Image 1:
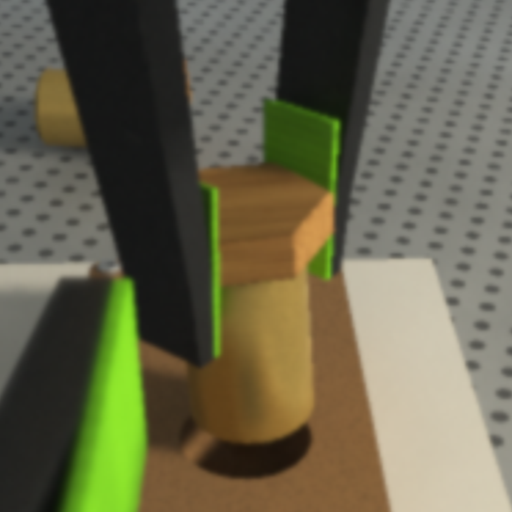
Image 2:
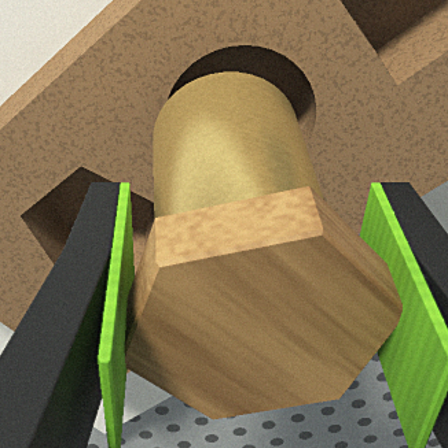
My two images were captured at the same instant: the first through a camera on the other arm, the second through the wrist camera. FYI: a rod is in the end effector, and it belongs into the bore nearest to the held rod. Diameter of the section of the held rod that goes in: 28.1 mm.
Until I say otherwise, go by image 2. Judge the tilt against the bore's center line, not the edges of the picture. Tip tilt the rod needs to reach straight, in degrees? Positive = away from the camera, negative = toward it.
+4°

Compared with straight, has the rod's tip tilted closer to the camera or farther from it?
Closer to the camera.

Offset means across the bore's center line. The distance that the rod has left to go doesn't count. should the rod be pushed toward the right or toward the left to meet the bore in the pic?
toward the right

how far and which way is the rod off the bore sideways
3 mm left
